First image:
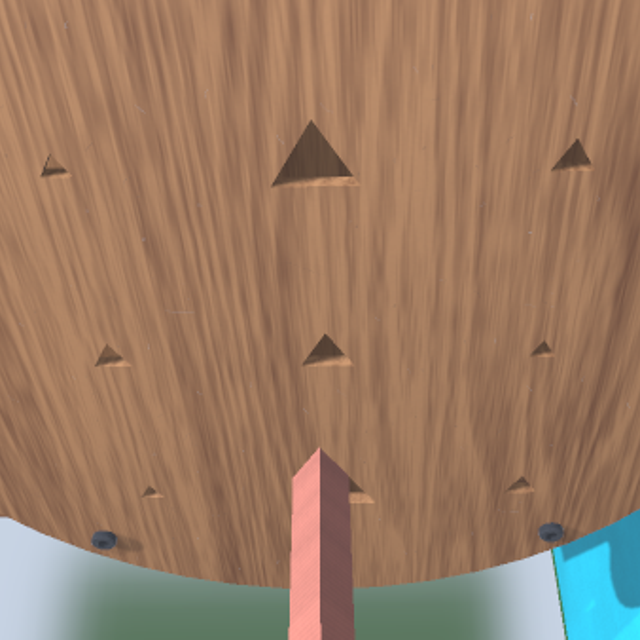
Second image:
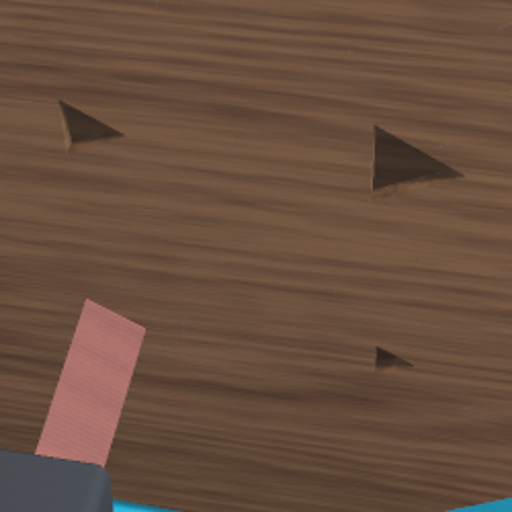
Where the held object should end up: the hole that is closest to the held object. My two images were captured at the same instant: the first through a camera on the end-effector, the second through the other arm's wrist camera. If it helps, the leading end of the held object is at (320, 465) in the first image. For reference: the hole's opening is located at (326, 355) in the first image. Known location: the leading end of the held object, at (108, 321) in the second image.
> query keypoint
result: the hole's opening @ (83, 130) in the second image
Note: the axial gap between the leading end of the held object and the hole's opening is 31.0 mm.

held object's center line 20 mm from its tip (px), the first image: (321, 607)
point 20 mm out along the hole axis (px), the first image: (322, 448)
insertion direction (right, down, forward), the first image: [-0.01, -0.59, 0.81]
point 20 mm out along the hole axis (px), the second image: (43, 240)
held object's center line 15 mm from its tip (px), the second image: (76, 422)
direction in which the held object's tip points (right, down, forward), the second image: [0.21, -0.81, 0.55]
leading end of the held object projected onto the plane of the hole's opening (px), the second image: (165, 143)
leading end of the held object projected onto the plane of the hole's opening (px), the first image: (327, 312)
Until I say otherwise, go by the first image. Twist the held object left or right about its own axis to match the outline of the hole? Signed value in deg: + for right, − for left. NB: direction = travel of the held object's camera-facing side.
-1.4
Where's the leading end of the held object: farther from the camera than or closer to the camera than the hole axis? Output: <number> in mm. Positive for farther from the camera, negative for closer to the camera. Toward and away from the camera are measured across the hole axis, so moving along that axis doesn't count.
-11.0
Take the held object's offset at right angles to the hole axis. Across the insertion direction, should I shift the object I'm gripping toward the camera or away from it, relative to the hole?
I should shift it away from the camera.
